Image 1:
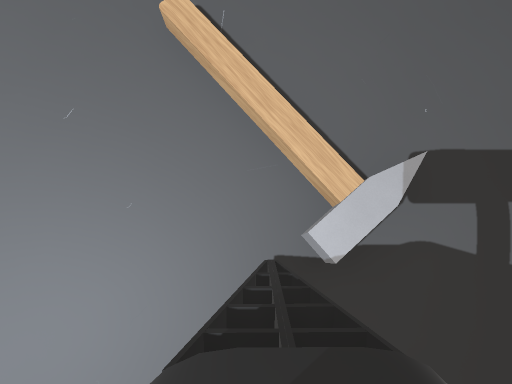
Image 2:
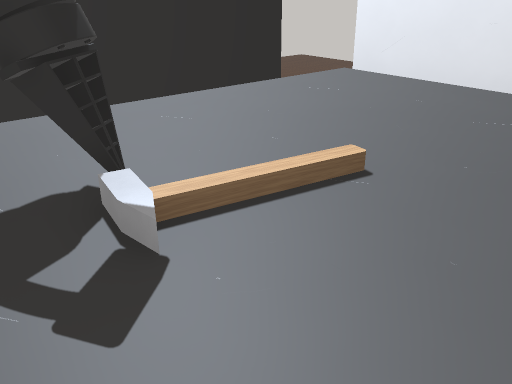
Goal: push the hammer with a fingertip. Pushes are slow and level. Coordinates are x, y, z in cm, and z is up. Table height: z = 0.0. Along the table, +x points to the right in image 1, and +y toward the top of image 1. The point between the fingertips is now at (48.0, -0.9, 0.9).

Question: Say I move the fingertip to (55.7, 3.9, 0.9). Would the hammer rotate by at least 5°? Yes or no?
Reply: Yes

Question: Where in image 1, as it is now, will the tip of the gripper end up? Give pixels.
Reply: (398, 183)

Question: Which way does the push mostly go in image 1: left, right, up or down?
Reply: right

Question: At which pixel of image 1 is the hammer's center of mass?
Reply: (344, 194)
